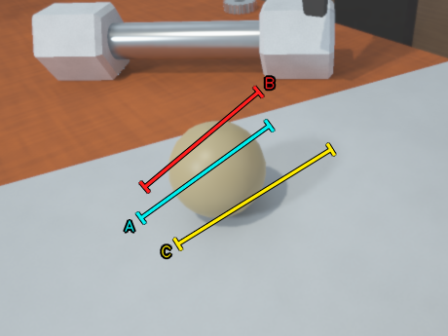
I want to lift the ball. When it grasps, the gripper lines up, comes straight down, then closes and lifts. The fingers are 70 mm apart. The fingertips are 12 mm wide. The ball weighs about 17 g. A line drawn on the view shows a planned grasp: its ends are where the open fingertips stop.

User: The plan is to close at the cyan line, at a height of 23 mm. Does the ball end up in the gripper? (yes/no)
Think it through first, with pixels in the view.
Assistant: Open fingertips: [141, 218] and [269, 125]
Way in: clear.
The fingers overlap it by 15 mm from their tips.
Width at the pads: 36 mm
Once gripped, the pads press on it about 10° from head-on.
Weight: about 17 g
Center of mass: [218, 169], 1 mm horizontally from the middle of where it's gripped
The pads can hold that.
Answer: yes
